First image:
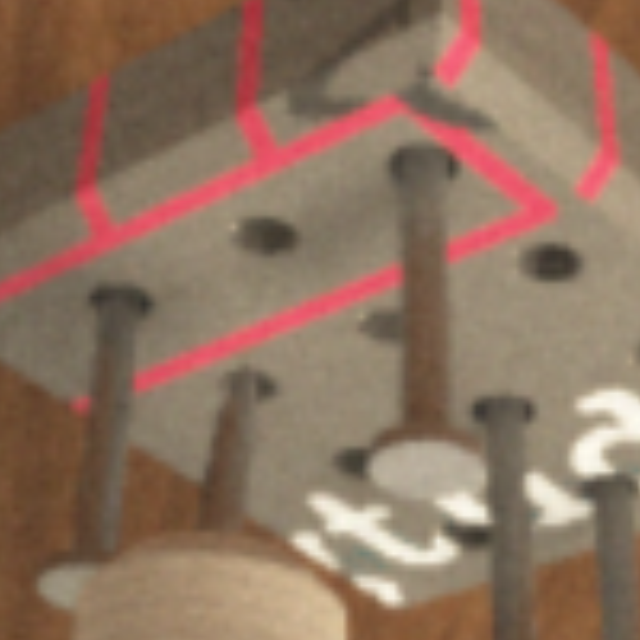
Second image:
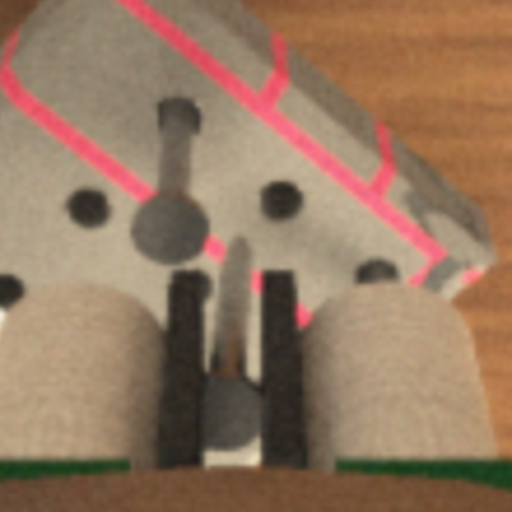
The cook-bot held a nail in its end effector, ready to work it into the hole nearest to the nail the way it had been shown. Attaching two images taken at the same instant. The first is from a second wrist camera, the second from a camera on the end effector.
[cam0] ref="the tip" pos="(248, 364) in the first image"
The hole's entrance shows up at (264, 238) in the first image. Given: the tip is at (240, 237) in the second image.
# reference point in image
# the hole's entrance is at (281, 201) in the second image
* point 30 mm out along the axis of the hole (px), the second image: (293, 426)
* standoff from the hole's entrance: 6.1 mm
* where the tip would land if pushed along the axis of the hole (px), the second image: (240, 199)
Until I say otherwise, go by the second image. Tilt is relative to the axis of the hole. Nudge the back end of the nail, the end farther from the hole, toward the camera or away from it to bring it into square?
Away from it
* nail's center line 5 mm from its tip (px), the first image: (233, 446)
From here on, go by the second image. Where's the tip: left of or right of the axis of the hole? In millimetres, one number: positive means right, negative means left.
-3.4
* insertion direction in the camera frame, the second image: [0.00, -0.51, 0.86]
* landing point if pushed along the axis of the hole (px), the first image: (254, 271)
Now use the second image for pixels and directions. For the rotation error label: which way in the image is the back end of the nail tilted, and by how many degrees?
Left, 2°
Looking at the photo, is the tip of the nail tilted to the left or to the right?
To the right.
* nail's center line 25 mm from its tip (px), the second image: (224, 399)
